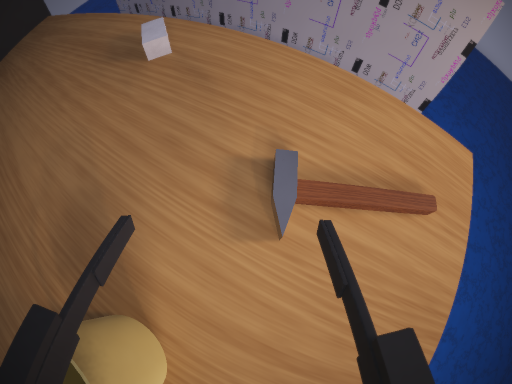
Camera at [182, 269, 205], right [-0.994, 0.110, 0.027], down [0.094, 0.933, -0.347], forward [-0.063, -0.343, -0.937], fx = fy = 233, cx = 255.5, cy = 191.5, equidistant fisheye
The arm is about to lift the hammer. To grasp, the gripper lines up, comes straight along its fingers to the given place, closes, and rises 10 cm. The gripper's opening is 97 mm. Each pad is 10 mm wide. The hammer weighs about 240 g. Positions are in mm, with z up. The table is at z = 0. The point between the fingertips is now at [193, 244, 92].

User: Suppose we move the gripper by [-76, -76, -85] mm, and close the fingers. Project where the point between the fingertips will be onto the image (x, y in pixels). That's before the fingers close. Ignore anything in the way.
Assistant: [304, 159]

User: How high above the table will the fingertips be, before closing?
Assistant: 8 mm

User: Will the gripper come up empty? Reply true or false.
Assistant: false
